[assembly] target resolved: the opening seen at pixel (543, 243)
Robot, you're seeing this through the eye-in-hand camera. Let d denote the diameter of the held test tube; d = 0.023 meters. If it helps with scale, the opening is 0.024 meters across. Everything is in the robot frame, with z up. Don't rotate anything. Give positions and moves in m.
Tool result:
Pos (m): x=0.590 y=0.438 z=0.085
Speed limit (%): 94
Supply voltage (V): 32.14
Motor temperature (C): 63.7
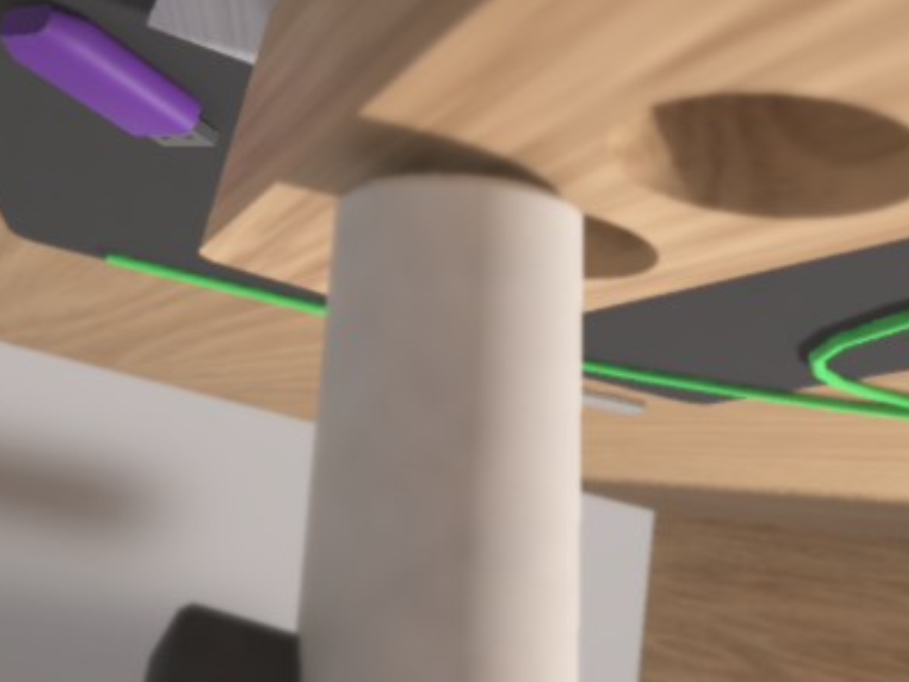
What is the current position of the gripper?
x=0.590 y=0.438 z=0.085
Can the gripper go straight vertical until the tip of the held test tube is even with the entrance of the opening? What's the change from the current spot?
x=0.000 y=0.000 z=-0.002
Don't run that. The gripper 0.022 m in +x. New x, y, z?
x=0.612 y=0.438 z=0.085
